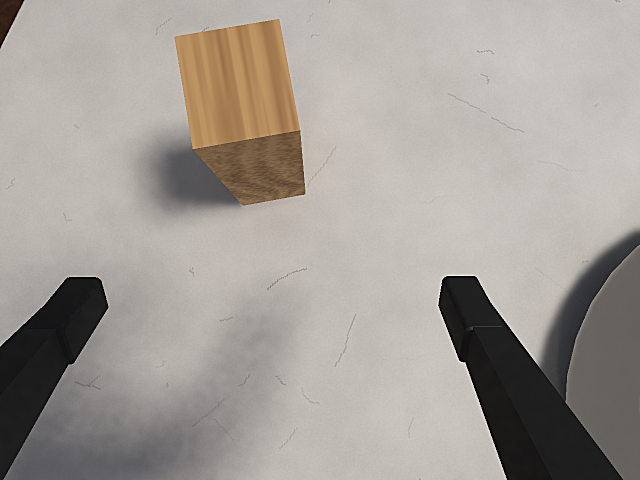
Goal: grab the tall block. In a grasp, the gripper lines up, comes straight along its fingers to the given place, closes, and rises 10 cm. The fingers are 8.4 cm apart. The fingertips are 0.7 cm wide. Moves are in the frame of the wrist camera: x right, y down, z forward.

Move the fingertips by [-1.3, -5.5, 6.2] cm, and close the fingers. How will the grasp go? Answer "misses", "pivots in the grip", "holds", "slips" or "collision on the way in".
holds

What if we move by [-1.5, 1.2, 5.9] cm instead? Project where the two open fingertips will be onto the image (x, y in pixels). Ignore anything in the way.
[138, 306] and [359, 306]

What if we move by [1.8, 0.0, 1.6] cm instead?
[194, 286] and [486, 285]

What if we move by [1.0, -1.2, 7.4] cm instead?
[213, 242] and [417, 241]

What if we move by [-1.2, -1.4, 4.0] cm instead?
[125, 237] and [374, 237]

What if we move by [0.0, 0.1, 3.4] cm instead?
[154, 284] and [412, 283]

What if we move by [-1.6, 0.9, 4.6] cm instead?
[120, 304] and [360, 303]

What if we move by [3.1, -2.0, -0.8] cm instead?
[221, 210] and [578, 210]

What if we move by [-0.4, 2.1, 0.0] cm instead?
[91, 376] and [425, 374]
